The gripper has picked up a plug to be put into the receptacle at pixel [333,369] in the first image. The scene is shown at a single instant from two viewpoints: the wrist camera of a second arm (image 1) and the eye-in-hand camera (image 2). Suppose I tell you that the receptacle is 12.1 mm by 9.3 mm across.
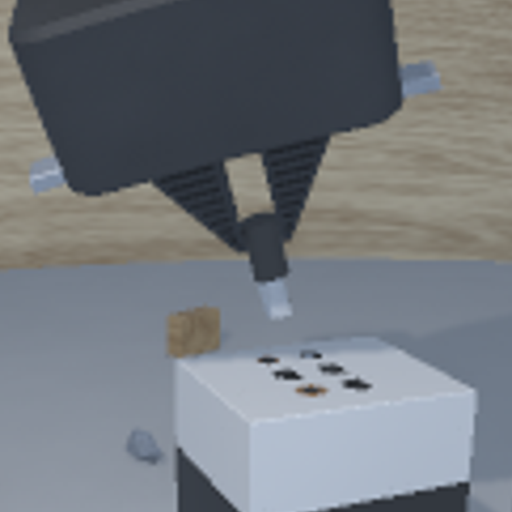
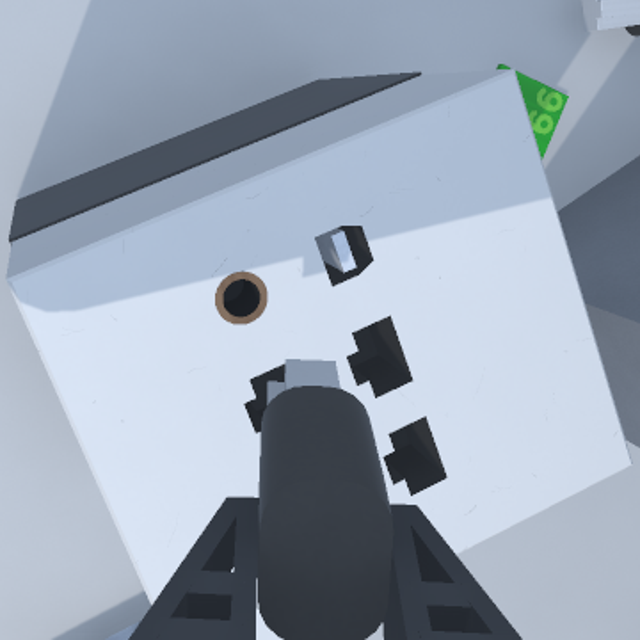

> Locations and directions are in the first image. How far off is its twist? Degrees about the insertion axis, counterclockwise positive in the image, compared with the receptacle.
-22
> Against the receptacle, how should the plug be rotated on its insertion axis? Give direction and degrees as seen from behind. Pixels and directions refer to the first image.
Anticlockwise 22°
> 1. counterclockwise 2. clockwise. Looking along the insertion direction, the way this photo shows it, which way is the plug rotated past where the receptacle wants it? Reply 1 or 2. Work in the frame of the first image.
2
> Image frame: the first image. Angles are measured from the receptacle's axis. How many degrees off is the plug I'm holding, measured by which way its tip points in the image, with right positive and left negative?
15°
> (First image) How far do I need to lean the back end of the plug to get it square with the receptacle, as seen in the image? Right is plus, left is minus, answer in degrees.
15°
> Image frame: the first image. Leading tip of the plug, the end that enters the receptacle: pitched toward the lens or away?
Away
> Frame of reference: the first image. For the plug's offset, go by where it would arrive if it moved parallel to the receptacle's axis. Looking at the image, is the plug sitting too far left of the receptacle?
Yes
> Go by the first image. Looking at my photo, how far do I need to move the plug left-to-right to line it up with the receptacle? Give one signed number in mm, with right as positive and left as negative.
+19.6 mm
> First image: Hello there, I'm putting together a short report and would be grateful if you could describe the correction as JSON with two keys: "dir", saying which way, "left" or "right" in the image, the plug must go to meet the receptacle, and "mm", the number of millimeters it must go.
{"dir": "right", "mm": 19.6}
